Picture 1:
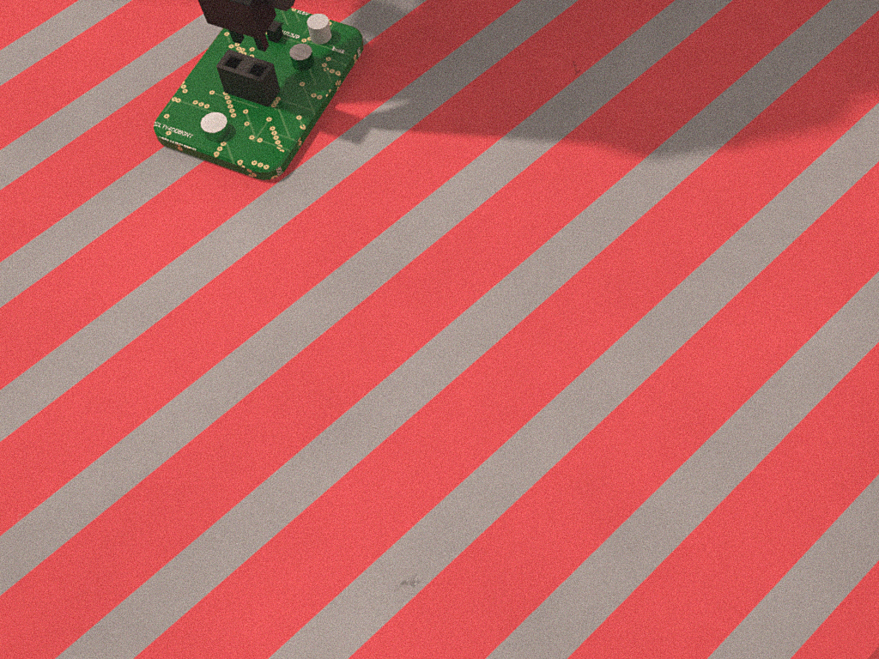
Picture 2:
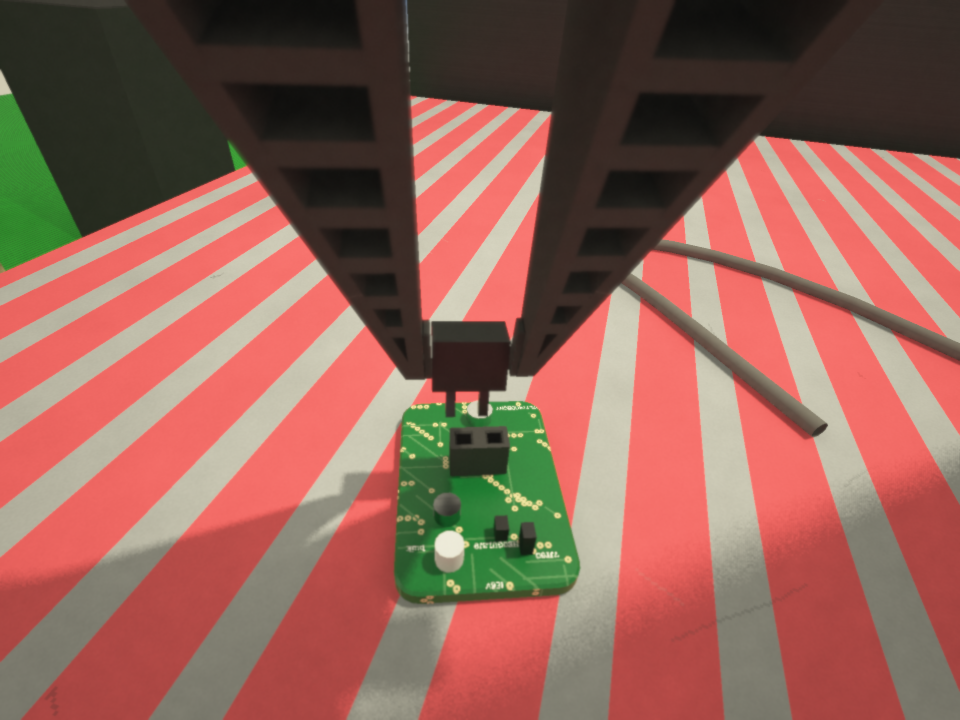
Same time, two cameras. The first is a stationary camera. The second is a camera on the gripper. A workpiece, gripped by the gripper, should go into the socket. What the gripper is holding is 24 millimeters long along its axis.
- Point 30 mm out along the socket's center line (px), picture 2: [485, 344]
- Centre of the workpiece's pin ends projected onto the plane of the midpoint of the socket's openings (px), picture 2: [465, 439]
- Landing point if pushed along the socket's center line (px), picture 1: [257, 67]
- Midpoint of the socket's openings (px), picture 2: [479, 437]
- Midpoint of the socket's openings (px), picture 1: [244, 65]
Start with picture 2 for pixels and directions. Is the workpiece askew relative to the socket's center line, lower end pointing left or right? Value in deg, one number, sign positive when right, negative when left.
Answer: 0
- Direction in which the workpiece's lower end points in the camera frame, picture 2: [-0.05, 0.84, 0.55]
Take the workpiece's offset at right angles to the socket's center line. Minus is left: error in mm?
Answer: -3.6 mm
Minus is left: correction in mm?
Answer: 3.6 mm
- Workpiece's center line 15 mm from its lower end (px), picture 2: [468, 363]
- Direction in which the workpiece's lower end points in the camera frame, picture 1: [0.10, 0.44, 0.89]
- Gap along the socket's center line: 9.4 mm
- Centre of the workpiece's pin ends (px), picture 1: [251, 43]
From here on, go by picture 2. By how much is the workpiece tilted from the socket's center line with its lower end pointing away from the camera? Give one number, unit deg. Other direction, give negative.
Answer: -5
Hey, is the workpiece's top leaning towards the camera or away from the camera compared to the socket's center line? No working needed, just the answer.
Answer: Away
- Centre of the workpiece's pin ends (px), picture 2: [466, 413]
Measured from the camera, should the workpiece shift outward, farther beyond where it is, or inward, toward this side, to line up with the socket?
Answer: Outward
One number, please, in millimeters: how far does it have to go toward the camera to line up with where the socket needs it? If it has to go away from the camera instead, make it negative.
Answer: -1.2 mm
